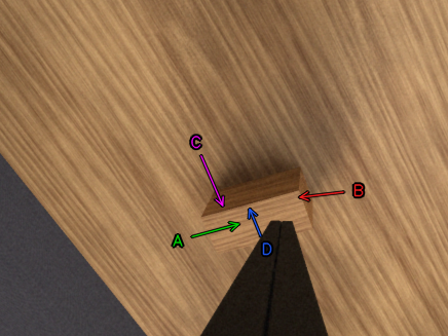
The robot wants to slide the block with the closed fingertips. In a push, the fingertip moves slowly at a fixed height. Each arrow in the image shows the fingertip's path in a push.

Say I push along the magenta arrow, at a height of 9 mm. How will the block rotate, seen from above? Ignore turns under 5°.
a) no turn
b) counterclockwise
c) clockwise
b
